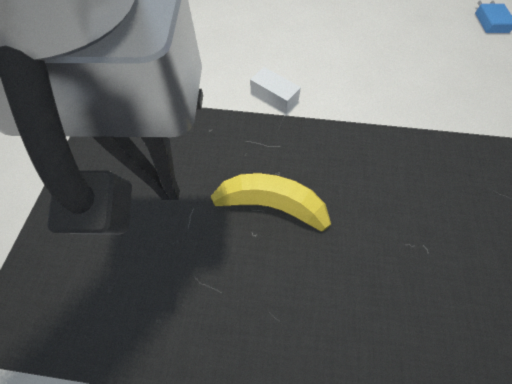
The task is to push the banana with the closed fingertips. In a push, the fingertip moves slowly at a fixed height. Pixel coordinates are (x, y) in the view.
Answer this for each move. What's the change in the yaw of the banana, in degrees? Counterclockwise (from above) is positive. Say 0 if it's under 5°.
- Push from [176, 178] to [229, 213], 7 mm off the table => 17
